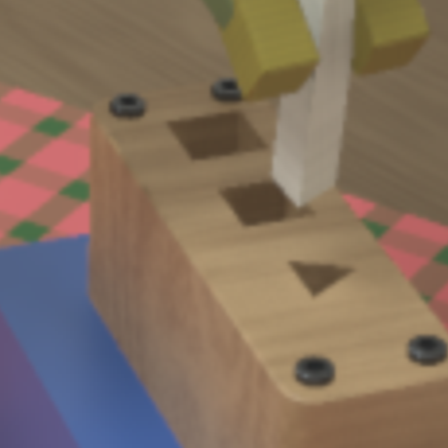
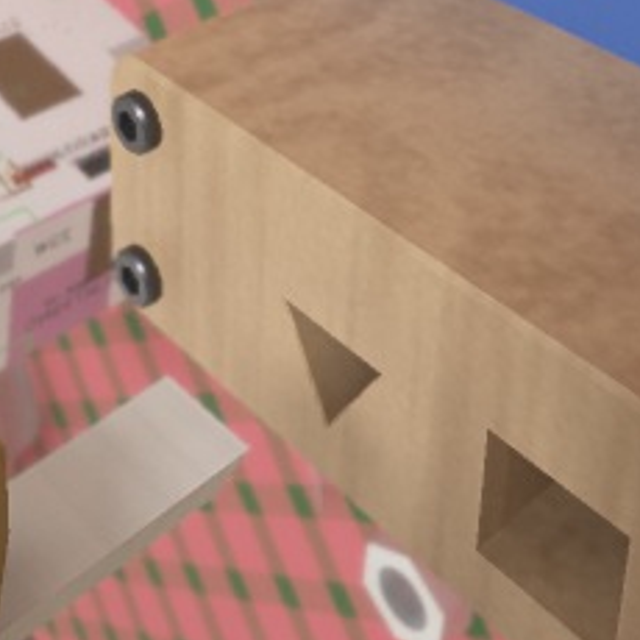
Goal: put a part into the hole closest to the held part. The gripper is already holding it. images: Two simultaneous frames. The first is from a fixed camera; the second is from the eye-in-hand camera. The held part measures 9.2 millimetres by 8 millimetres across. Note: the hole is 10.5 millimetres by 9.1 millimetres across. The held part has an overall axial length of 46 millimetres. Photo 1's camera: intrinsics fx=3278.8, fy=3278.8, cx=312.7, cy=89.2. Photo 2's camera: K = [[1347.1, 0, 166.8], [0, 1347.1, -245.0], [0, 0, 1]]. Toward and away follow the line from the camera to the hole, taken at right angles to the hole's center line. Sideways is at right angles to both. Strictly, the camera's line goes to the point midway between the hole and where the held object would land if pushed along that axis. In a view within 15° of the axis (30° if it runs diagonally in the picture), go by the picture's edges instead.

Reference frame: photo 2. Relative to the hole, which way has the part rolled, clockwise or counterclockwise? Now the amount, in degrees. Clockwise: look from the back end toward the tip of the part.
3 degrees counterclockwise
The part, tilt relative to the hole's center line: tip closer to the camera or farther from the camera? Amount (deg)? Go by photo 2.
3 degrees closer
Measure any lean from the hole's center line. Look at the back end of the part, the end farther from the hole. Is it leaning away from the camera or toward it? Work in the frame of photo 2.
Away
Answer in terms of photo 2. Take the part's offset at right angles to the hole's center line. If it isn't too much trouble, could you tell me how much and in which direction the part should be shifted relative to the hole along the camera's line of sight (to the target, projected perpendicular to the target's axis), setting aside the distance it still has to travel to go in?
3.1 mm away from the camera
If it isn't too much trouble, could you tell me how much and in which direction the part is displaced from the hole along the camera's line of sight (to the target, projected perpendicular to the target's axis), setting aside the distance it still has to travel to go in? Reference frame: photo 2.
3.1 mm toward the camera
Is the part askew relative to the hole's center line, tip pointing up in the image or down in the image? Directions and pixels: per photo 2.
Up
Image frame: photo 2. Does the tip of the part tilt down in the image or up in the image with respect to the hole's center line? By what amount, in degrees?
2 degrees up
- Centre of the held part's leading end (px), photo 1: (301, 189)
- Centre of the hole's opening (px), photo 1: (319, 274)
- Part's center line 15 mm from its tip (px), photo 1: (313, 96)
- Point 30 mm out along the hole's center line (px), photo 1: (329, 91)
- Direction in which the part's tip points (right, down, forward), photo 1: [-0.11, 0.87, 0.47]
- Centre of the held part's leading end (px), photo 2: (210, 439)
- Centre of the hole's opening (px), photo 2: (328, 366)
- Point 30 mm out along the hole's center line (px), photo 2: (10, 582)
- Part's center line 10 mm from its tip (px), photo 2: (97, 520)
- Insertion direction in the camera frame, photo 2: [0.78, -0.21, 0.60]
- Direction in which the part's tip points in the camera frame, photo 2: [0.78, -0.26, 0.57]
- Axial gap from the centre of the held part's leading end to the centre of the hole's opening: 13.8 mm
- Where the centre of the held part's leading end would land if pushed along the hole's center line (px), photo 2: (343, 349)
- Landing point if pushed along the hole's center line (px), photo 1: (297, 271)
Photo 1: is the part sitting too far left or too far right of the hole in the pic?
too far left
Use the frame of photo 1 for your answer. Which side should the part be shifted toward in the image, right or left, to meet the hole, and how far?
Right, 3.1 mm
